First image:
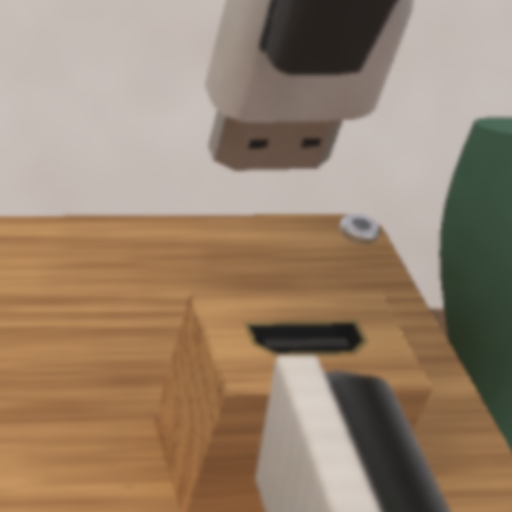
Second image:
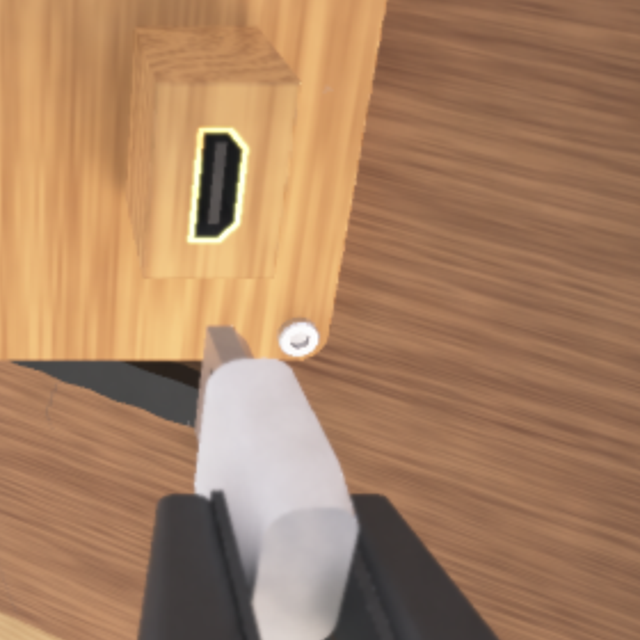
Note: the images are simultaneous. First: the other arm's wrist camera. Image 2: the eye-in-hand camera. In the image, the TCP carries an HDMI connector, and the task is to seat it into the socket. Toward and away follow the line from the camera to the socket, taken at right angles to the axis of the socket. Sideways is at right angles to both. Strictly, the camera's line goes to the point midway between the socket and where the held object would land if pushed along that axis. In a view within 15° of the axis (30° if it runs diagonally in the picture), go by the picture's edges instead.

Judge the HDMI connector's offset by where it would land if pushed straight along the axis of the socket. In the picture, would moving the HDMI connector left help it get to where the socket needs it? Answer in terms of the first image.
No
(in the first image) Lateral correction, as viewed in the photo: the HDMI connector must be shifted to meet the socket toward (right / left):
Right
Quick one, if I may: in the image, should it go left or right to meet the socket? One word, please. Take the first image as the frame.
right
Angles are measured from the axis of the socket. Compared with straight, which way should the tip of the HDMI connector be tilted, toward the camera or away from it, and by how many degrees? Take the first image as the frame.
Toward the camera, 4°
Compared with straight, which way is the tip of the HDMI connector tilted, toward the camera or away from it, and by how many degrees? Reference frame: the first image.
Away from the camera, 4°
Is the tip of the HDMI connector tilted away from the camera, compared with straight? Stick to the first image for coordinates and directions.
Yes
